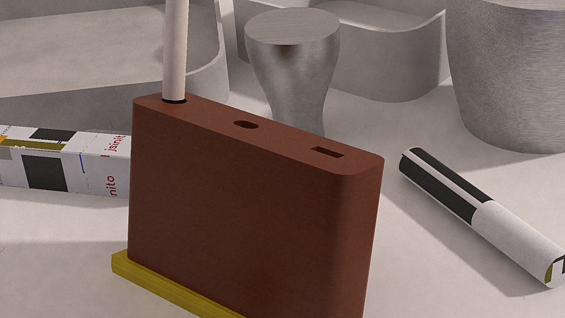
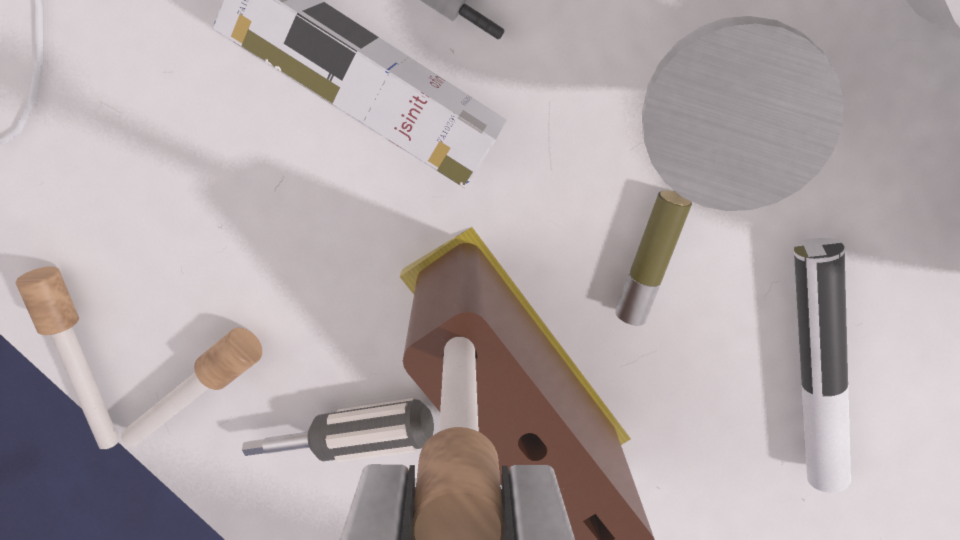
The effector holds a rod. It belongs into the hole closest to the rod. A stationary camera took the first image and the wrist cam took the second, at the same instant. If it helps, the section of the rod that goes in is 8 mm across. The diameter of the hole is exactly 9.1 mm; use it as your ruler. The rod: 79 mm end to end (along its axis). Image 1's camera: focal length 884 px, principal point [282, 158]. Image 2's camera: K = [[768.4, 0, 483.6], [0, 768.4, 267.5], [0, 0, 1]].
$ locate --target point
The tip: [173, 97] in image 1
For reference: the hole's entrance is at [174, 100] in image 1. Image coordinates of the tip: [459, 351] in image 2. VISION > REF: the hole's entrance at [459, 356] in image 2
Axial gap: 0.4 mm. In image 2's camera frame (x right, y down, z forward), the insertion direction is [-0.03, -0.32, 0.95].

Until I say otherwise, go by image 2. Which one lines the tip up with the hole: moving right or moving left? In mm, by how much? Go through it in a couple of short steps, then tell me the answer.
Tip at [459, 351], hole at [459, 356]
Gap along the axis ≈ 0.4 mm
Pushed straight in, it lands at [459, 350]
Its miss has a component of 0.5 px left
Scale that way ≈ 3.82 px/mm
Offset = 0.5 / 3.82 = 0.1 mm
Final answer: 0.1 mm right
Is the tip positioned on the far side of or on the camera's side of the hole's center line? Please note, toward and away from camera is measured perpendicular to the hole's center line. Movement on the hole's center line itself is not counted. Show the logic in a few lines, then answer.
Image 2: tip at [459, 351], hole at [459, 356]
Image 1: tip at [173, 97], hole at [174, 100]
Let g be the gap along the axis, d the offset away from image 2's camera, and s the offset to the right in image 2
s ≈ -0.1 mm
In image 2 it looks -1.4 mm out along the axis: 0.43 g + 0.9 d = -1.4
In image 1 it looks 0.9 mm out along the axis: 0.96 g - 0.28 d + 0.05 s = 0.9
Solving: g = 0.4 mm, d = -1.8 mm
Final answer: camera's side
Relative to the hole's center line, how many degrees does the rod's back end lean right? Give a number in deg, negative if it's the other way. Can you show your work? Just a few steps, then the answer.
Tip at [459, 351]
50 mm back along its center line: [458, 444]
If it were straight, that would be at [458, 457]
The difference has a component of 0.3 px right
At about 5.03 px/mm, that's 0.3 / 5.03 = 0.1 mm
Its back end leans asin(0.1 / 50) = 0° that way
Final answer: 0
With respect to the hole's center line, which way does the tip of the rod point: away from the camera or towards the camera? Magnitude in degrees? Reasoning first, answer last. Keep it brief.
If it were straight, the rod would be seen about 25° from end-on
It's seen about 21° from end-on
Its back end leans 25 - 21 = 4° towards the camera, so its tip points away from the camera
Final answer: 4 degrees away
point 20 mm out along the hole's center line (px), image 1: [177, 45]
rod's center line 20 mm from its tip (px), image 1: [175, 42]
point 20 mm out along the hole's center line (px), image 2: [459, 393]
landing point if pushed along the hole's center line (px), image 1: [173, 98]
